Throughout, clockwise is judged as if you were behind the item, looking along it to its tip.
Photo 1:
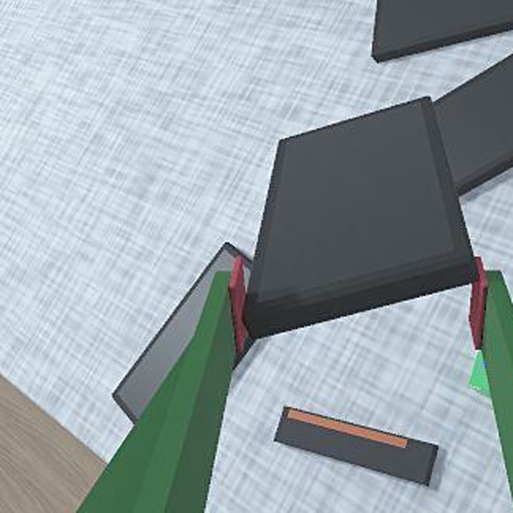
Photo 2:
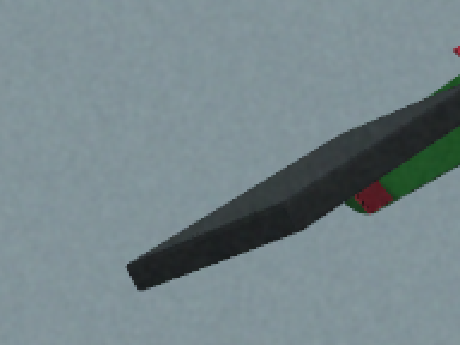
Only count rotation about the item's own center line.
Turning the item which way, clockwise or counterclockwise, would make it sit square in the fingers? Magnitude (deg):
clockwise, 17 deg
